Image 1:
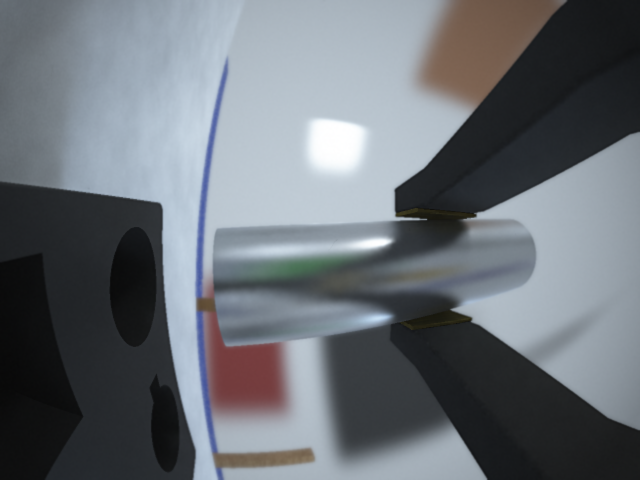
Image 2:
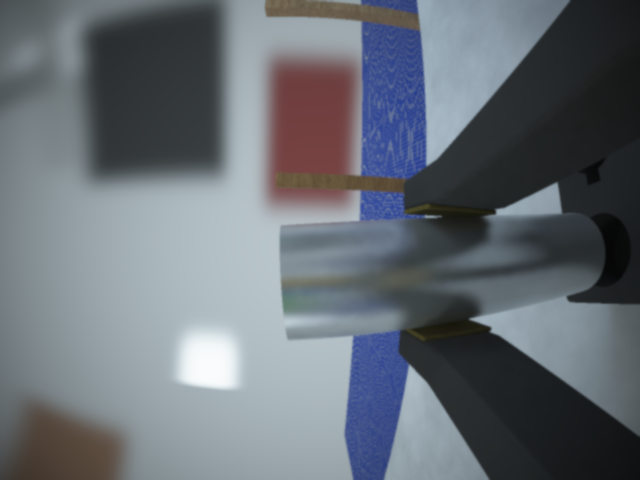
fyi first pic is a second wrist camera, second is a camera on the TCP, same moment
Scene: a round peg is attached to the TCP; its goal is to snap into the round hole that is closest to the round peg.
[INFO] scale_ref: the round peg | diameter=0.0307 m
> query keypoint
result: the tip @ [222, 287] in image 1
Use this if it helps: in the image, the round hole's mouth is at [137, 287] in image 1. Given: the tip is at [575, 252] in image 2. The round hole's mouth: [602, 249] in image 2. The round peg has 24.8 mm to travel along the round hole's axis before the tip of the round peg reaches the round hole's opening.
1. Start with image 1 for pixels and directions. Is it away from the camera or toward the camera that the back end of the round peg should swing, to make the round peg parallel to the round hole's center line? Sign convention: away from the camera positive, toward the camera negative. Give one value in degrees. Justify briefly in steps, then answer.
Tip at [222, 287]
50 mm back along its center line: [395, 271]
If it were straight, that would be at [395, 284]
The difference has a component of 1.5 px toward the camera
At about 1.71 px/mm, that's 1.5 / 1.71 = 0.9 mm
Its back end leans asin(0.9 / 50) = 1° that way, so its tip points away from the camera
Final answer: 1
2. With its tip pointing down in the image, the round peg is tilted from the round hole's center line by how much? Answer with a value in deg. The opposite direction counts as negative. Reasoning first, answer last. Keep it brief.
Tip at [222, 287]
50 mm back along its center line: [395, 271]
If it were straight, that would be at [395, 284]
The difference has a component of 13.1 px up in the image
At about 3.28 px/mm, that's 13.1 / 3.28 = 4.0 mm
Its back end leans asin(4.0 / 50) = 5° that way, so its tip points down in the image
Final answer: 5
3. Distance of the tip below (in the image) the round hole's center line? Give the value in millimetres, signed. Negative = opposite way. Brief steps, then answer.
Tip at [222, 287], round hole at [137, 287]
Gap along the axis ≈ 24.8 mm
Pushed straight in, it lands at [135, 283]
Its miss has a component of 3.4 px up in the image
Scale that way ≈ 3.69 px/mm
Offset = 3.4 / 3.69 = 0.9 mm
Final answer: -0.9
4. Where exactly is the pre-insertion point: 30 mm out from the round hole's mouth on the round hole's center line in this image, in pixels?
[242, 291]
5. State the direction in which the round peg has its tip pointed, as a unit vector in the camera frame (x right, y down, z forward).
[-0.96, 0.06, -0.26]
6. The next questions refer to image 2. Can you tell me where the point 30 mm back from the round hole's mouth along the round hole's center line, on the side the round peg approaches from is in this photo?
[565, 249]
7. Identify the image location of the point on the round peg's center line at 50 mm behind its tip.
[480, 265]
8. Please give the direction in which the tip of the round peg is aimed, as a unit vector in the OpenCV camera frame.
[1.00, -0.06, 0.07]
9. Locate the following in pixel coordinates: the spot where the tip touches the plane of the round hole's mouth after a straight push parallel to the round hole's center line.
[604, 252]
